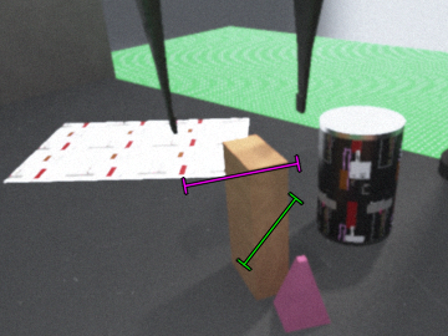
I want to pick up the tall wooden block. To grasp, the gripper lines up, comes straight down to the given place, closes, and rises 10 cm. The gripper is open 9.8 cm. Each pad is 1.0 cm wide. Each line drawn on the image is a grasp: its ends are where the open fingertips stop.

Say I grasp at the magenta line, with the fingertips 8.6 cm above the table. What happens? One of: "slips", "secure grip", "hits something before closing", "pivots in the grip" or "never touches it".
secure grip
